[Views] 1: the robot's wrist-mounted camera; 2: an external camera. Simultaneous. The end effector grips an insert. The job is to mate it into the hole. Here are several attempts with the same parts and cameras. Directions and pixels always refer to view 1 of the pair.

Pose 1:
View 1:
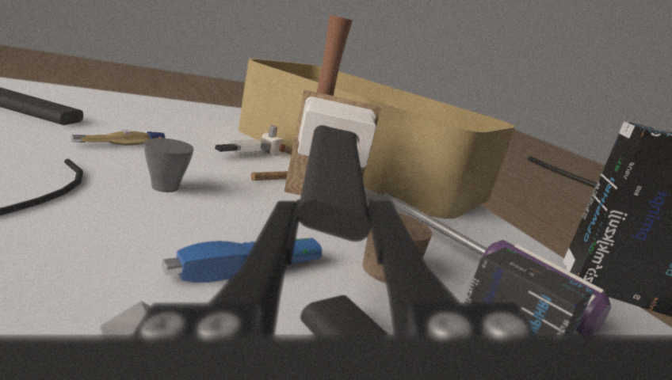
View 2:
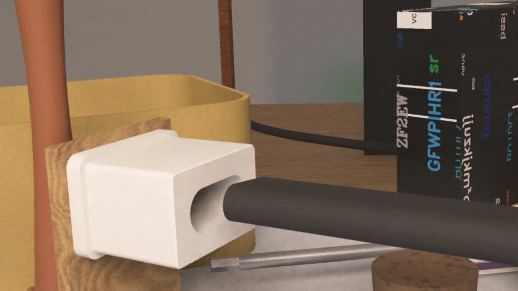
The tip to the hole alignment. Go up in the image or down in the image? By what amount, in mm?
3.4 mm down
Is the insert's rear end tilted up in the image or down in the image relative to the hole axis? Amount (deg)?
0°
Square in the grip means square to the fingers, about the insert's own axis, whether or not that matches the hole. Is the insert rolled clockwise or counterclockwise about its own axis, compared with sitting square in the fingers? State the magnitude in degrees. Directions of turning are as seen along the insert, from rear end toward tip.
19° clockwise

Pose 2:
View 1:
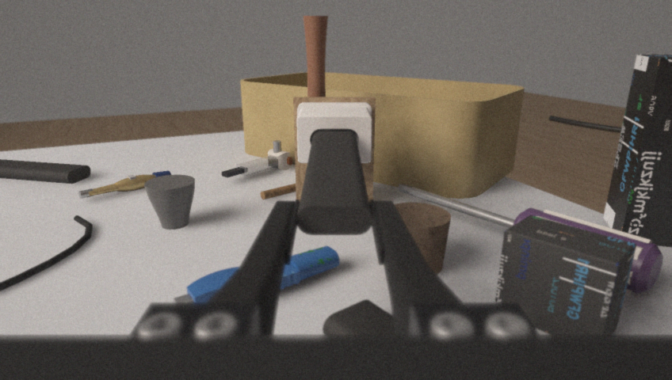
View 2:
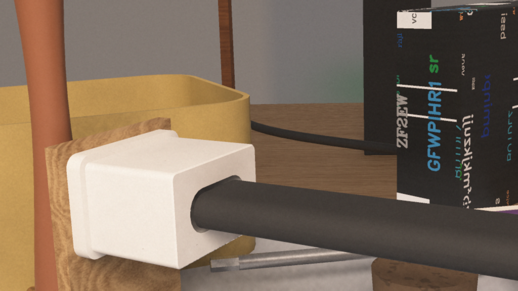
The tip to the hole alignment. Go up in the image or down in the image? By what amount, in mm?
0.0 mm
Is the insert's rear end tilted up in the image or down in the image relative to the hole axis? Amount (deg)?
0°
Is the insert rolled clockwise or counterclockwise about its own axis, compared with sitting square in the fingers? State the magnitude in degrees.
0°

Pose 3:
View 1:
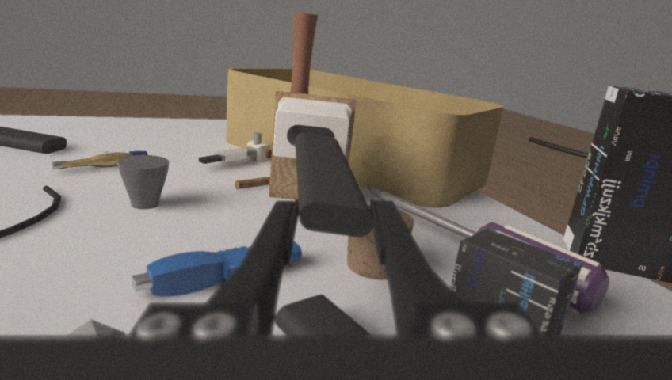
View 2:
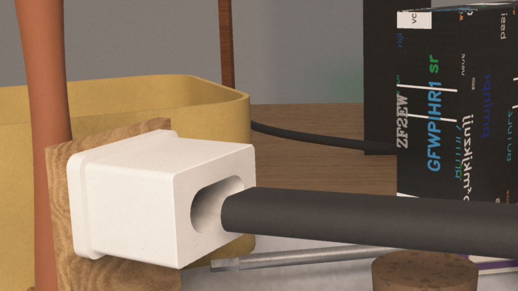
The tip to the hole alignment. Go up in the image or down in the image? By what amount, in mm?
2.3 mm up
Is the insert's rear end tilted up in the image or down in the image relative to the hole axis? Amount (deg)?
1° up
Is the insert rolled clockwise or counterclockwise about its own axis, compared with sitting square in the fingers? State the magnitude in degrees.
11° clockwise

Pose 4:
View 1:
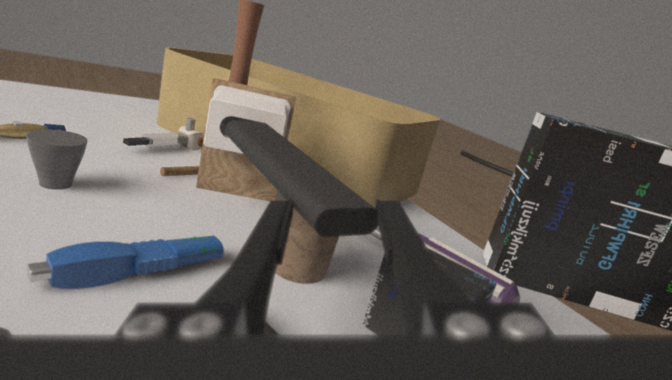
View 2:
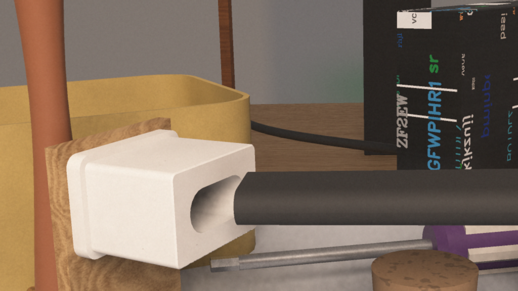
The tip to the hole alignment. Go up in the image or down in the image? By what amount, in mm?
1.5 mm down
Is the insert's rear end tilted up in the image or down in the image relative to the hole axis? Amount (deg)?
4° down
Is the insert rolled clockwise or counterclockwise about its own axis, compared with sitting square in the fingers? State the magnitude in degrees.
11° clockwise
